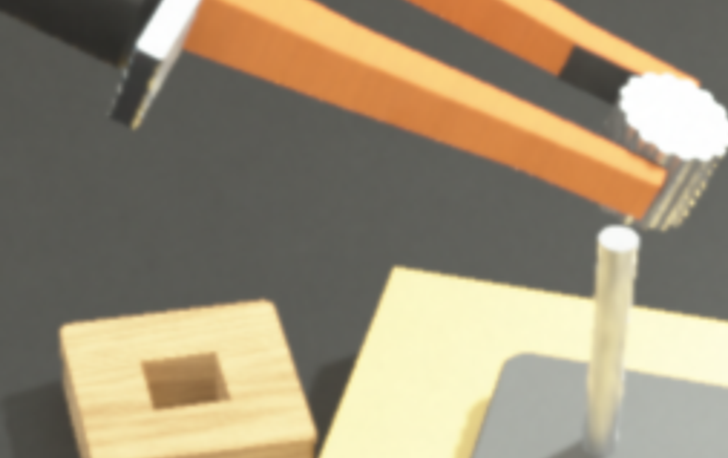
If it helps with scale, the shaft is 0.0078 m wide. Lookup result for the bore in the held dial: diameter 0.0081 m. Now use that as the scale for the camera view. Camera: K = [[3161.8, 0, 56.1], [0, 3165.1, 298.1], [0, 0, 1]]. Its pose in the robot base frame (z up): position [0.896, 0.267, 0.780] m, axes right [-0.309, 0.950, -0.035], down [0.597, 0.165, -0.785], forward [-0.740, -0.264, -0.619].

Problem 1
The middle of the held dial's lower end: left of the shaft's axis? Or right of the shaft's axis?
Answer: right

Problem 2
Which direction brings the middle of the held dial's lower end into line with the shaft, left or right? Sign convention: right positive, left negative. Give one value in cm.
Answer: -0.2

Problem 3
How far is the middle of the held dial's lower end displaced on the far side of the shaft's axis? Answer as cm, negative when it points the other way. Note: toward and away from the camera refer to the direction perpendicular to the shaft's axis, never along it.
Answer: -0.3

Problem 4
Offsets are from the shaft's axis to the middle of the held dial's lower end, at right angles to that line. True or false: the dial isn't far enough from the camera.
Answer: True
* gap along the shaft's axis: 1.6 cm
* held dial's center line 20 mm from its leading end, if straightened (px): [642, 108]

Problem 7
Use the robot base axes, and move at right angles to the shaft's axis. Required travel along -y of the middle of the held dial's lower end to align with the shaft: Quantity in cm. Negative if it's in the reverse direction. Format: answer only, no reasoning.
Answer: +0.3

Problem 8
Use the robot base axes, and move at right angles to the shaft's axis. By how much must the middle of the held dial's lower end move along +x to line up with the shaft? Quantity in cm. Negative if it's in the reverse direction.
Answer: -0.3
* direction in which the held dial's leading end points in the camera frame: [-0.27, 0.66, 0.70]
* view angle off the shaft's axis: 53°

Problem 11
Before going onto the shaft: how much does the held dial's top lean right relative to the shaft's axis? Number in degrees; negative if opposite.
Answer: +19
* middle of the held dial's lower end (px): [634, 188]
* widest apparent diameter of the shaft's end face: 37 px
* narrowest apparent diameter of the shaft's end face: 22 px

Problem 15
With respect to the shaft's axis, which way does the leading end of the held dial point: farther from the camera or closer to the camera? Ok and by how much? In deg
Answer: farther, 5°

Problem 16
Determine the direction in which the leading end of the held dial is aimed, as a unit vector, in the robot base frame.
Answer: [-0.04, -0.34, -0.94]

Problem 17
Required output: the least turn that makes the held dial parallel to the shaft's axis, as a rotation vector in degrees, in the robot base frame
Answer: [20, -2, 0]
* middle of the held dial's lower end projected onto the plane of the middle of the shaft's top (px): [628, 248]

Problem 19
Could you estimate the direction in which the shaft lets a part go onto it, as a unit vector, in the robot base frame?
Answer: [0.00, 0.00, -1.00]
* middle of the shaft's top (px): [618, 238]
